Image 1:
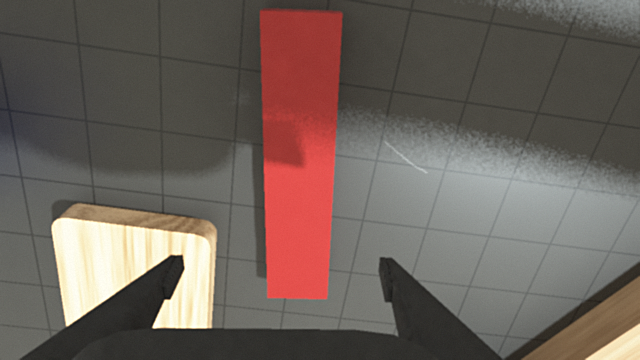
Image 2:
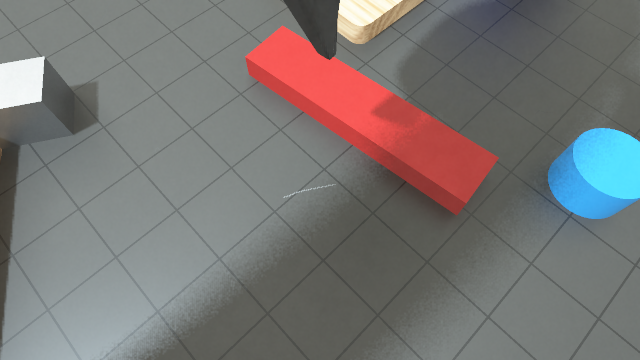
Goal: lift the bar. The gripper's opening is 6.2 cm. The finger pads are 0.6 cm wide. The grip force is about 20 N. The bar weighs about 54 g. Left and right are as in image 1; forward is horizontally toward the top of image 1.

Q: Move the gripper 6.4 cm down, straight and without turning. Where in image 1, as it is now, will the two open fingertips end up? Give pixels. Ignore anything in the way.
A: (225, 175) and (360, 177)

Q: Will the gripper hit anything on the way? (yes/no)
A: no

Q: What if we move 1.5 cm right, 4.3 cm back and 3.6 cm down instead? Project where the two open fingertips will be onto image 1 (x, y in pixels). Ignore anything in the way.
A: (255, 291) and (395, 292)
